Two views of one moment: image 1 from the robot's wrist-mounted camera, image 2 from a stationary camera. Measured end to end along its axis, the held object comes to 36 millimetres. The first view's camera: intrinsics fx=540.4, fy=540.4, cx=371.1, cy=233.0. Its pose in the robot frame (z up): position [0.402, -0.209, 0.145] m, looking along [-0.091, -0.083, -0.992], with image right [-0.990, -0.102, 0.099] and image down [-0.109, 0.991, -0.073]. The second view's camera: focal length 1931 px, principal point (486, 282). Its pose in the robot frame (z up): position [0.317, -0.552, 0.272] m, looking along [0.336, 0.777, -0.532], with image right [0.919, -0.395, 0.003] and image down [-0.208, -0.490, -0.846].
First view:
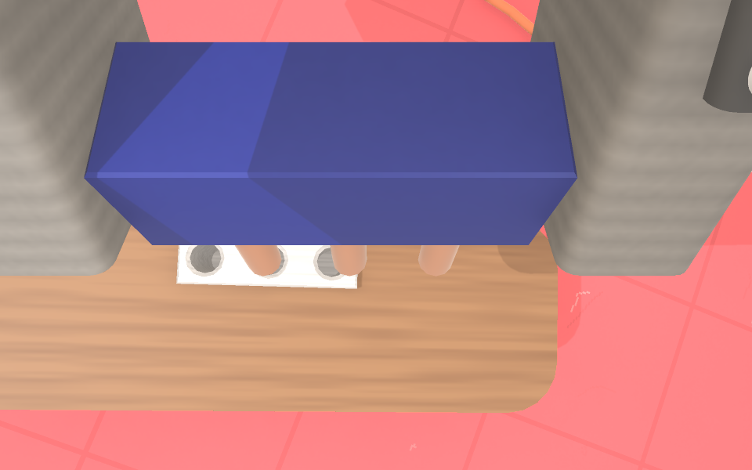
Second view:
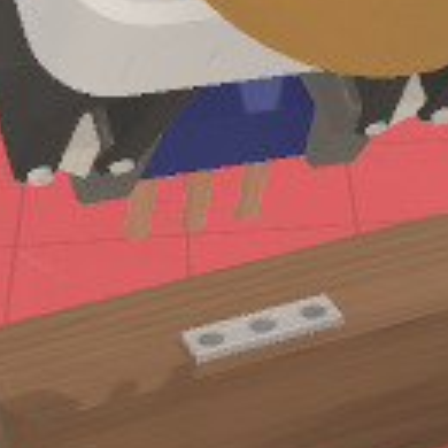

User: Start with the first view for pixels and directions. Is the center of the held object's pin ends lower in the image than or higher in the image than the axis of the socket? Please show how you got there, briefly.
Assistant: Leading end at (349, 259), socket at (269, 259)
Gap along the axis ≈ 28.8 mm
Pushed straight in, it lands at (340, 263)
Its miss has a component of 3.5 px toward the bottom of the picture
Scale that way ≈ 5.21 px/mm
Offset = 3.5 / 5.21 = 0.7 mm
Answer: Lower
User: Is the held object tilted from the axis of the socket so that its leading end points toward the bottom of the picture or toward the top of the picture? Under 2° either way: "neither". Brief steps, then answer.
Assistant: Leading end at (349, 259)
30 mm back along its center line: (337, 145)
If it were straight, that would be at (370, 251)
The difference has a component of 108.3 px toward the top of the picture
At about 11.33 px/mm, that's 108.3 / 11.33 = 9.6 mm
Its tail end leans asin(9.6 / 30) = 19° that way, so its leading end points toward the bottom of the picture
Answer: Down
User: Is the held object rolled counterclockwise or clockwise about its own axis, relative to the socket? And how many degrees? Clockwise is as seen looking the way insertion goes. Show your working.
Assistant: Across its leading end, its midline runs from (249, 259) to (450, 259)
Matched to the socket, that would run from (249, 258) to (450, 261)
So it's rolled about 1° counterclockwise
Answer: Counterclockwise, 1°
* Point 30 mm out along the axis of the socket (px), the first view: (249, 254)
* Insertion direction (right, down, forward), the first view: [-0.10, 0.07, 0.99]
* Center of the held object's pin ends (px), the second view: (191, 223)
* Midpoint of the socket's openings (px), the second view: (262, 323)
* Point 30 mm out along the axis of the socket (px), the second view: (253, 203)
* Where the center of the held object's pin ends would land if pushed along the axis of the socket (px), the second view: (202, 338)
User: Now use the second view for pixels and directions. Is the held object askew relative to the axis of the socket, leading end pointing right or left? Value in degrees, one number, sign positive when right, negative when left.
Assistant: -11
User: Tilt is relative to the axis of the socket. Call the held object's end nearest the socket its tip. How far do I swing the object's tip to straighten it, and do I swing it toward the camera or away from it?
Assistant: 16°, toward the camera
